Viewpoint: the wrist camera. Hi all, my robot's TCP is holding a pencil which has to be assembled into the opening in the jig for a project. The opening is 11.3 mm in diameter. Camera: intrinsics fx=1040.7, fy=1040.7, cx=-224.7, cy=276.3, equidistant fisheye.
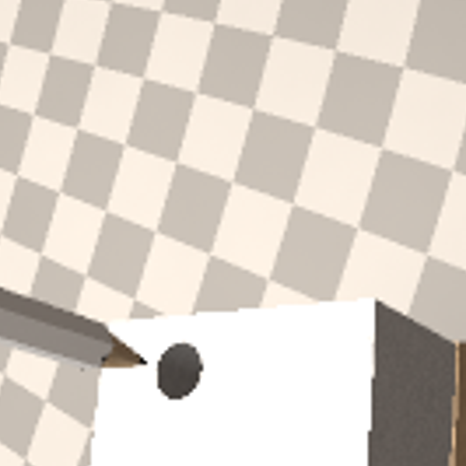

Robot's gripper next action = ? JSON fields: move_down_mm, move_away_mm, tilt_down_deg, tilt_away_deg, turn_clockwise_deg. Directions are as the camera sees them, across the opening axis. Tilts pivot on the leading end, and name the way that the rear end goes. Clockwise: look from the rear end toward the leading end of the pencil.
{"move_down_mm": -0.5, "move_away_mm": -3.1, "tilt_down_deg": 1, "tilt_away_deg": -1, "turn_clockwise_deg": 0}

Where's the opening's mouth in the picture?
(178, 371)

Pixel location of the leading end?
(146, 363)

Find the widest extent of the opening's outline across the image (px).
59 px

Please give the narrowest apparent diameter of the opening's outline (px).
45 px

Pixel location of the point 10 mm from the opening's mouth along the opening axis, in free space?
(147, 361)

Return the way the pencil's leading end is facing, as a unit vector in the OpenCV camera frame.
[0.84, 0.25, 0.48]

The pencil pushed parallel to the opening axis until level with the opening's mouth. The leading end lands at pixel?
(166, 369)
